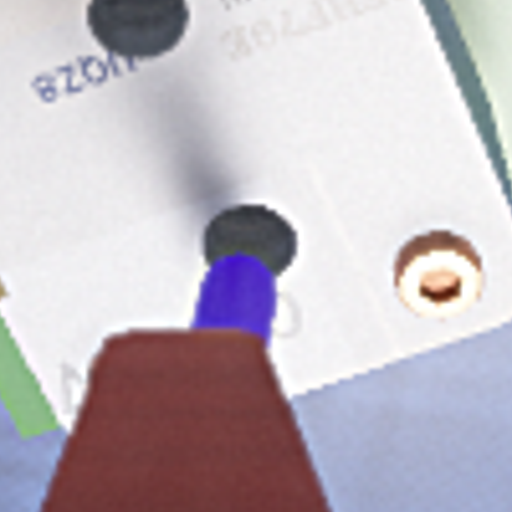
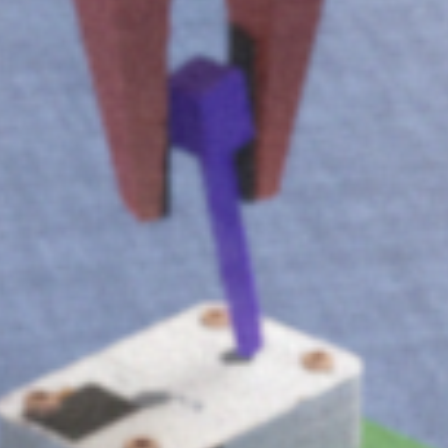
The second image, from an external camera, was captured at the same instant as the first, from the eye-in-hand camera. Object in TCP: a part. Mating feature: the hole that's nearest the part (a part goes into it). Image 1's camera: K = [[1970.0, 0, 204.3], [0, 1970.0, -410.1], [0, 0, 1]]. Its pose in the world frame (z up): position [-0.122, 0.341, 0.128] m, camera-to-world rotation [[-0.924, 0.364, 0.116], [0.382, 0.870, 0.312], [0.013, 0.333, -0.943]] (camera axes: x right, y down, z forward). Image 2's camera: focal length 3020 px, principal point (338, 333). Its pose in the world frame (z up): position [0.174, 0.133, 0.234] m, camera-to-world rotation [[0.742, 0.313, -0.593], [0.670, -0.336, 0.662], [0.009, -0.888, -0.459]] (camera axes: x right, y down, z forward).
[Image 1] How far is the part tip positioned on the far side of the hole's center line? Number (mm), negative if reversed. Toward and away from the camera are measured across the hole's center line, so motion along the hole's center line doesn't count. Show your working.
Image 1: tip at (242, 278), hole at (249, 245)
Image 2: tip at (251, 353), hole at (236, 357)
Let g be the gap along the axis, d the offset away from image 1's camera, and s the offset to the right in image 1
s ≈ -0.5 mm
In image 1 it looks 1.9 mm out along the axis: 0.61 g + 0.79 d = 1.9
In image 2 it looks 0.5 mm out along the axis: 0.88 g + 0.21 d + 0.42 s = 0.5
Solving: g = 0.3 mm, d = 2.2 mm
Answer: 2.2

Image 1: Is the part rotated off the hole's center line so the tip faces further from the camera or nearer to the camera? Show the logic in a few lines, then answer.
If it were straight, the part would be seen about 39° from end-on
It's seen about 27° from end-on
Its tail end leans 39 - 27 = 12° nearer to the camera, so its tip points further from the camera
Answer: further

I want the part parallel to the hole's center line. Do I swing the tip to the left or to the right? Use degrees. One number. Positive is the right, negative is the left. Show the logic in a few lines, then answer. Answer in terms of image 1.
Tip at (242, 278)
10 mm back along its center line: (223, 362)
If it were straight, that would be at (248, 396)
The difference has a component of 22.3 px to the left
At about 17.92 px/mm, that's 22.3 / 17.92 = 1.2 mm
Its tail end leans asin(1.2 / 10) = 7° that way, so its tip points to the right
Answer: -7

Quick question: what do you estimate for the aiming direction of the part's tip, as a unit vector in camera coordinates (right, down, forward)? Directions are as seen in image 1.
[0.12, -0.12, 0.98]

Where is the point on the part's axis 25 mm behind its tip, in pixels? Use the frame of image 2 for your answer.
(226, 220)

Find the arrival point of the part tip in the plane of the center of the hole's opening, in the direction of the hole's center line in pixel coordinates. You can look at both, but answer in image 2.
(251, 355)

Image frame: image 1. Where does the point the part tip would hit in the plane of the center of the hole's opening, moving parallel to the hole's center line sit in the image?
(242, 275)
